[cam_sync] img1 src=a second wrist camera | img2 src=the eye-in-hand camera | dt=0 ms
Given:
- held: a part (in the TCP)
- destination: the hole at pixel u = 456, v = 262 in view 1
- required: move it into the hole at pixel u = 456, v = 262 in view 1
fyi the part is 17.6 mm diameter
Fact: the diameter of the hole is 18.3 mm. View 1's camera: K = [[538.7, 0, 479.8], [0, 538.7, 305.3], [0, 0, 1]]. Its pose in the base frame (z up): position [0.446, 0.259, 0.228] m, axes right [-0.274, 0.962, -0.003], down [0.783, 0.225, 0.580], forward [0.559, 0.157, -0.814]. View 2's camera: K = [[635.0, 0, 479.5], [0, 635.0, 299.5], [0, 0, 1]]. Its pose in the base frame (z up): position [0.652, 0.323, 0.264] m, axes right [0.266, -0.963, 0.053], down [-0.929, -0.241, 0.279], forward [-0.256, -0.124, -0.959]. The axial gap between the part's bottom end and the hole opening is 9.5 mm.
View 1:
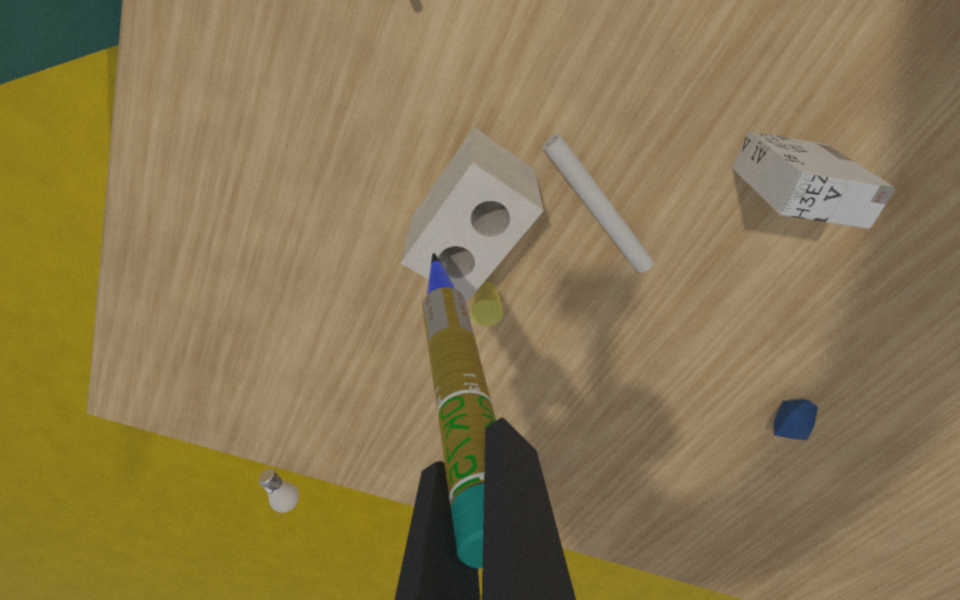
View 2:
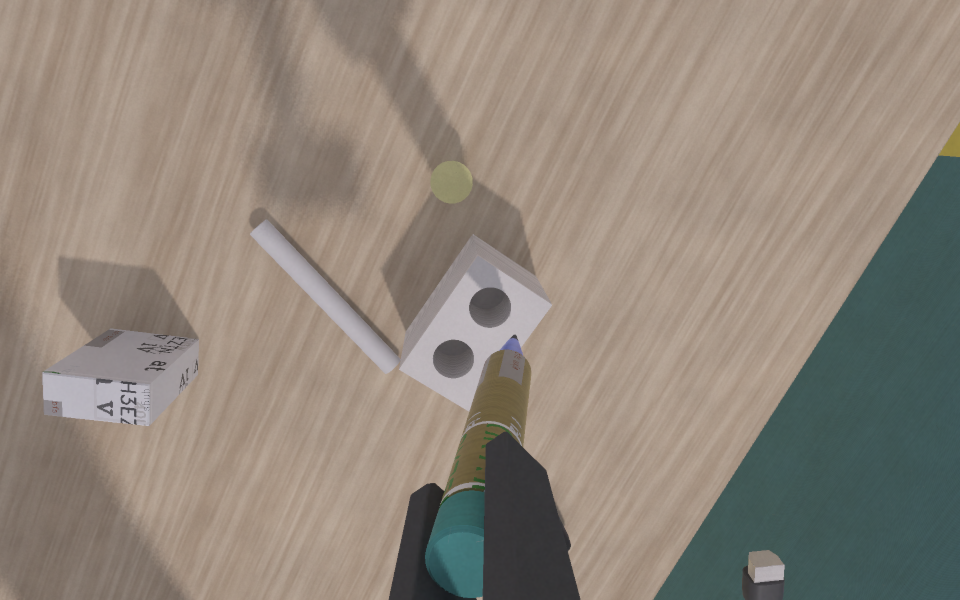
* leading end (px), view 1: (433, 254)
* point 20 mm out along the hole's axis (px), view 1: (454, 285)
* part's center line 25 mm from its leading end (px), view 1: (439, 284)
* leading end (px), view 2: (514, 336)
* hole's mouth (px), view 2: (490, 307)
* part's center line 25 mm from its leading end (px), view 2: (510, 357)
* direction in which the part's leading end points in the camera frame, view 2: [0.12, -0.27, 0.96]
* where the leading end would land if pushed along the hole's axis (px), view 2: (512, 329)
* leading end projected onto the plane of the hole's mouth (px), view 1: (435, 244)
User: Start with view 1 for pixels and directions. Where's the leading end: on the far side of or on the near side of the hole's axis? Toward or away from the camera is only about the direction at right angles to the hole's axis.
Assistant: near side
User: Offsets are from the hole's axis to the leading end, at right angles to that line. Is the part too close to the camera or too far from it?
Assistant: Too close
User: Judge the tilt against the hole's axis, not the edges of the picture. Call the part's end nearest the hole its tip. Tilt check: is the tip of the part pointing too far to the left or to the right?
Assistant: left
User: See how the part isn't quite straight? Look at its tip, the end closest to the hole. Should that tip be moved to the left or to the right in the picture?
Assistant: Right
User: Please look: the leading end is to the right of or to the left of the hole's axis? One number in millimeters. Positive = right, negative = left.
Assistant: -10.9
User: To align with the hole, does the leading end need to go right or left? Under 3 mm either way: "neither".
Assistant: right
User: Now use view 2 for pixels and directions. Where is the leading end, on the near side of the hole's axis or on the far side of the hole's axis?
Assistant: far side
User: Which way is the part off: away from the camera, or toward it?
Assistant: away
